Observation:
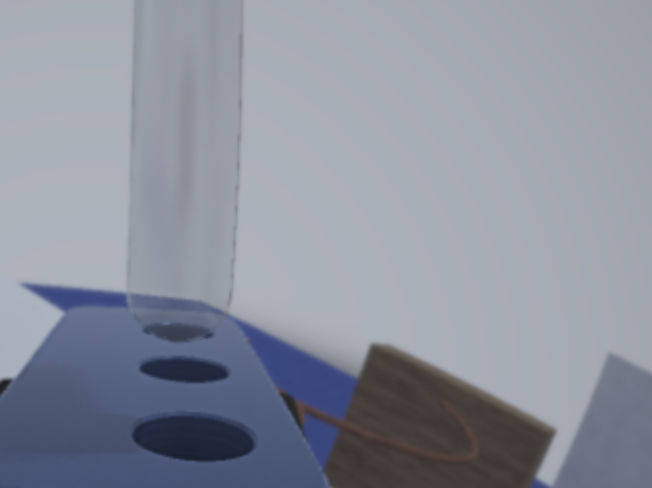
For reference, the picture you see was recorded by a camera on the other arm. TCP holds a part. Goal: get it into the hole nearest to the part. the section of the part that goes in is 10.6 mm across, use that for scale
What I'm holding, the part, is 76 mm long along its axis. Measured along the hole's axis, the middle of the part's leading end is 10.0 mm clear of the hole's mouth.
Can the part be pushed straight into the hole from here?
Not yet. Shift the part 2.5 mm right. Then slide it straight in.
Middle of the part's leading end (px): (176, 340)
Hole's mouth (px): (193, 434)
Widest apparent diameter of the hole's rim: 122 px
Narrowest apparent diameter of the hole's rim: 46 px
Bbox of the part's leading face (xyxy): [166, 337, 187, 342]
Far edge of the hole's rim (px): (194, 413)
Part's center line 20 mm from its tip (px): (185, 139)
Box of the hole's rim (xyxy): [132, 412, 254, 459]
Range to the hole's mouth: 6.5 cm
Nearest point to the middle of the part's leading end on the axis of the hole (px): (201, 341)
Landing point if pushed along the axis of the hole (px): (170, 433)
